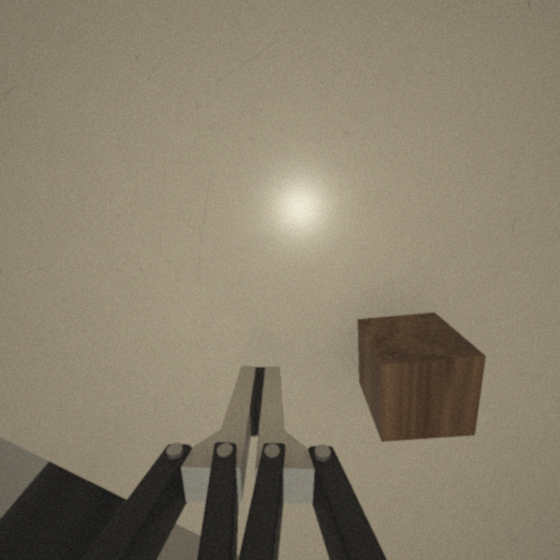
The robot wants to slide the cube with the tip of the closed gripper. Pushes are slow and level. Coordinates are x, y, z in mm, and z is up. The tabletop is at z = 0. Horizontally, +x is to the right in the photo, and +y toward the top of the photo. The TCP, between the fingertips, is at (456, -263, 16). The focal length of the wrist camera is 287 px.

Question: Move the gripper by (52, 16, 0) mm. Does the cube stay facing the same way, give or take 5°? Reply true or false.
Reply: false

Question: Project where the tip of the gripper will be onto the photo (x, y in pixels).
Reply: (376, 350)

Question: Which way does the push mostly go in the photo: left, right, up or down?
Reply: right

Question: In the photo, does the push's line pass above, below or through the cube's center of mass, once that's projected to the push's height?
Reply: Above it

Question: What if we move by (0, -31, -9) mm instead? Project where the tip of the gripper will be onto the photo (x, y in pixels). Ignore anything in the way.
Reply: (263, 418)

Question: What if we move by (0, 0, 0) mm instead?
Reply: (260, 379)
